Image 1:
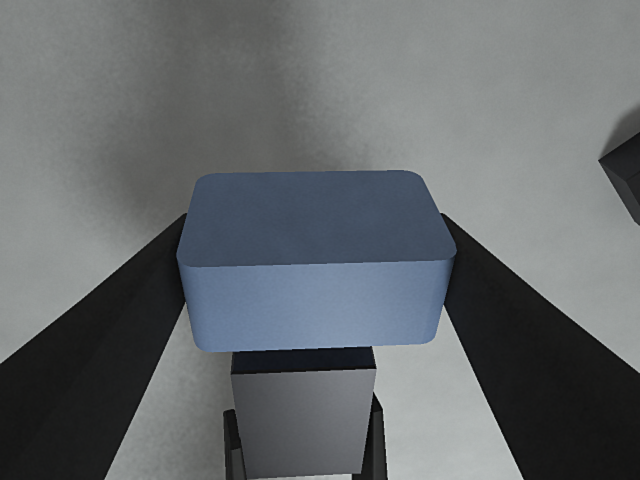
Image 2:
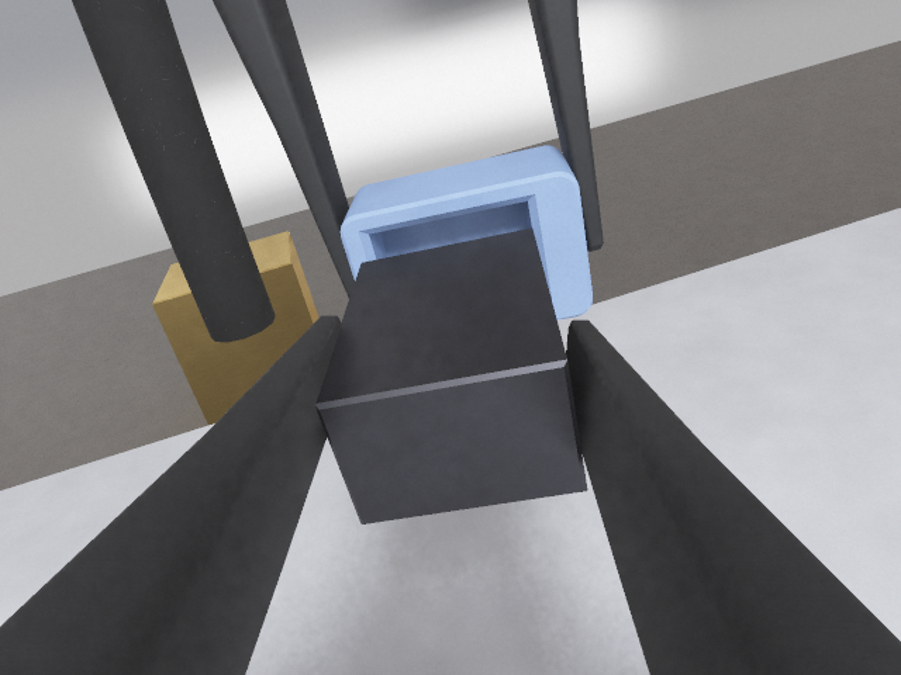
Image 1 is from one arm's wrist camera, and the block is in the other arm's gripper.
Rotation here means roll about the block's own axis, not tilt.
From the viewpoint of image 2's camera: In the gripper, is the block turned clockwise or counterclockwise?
counterclockwise
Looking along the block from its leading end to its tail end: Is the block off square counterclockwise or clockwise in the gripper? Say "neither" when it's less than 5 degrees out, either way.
clockwise
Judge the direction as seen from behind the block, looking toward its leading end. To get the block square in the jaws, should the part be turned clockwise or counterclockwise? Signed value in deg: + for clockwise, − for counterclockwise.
13
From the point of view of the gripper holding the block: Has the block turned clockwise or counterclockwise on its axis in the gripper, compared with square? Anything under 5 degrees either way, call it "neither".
counterclockwise
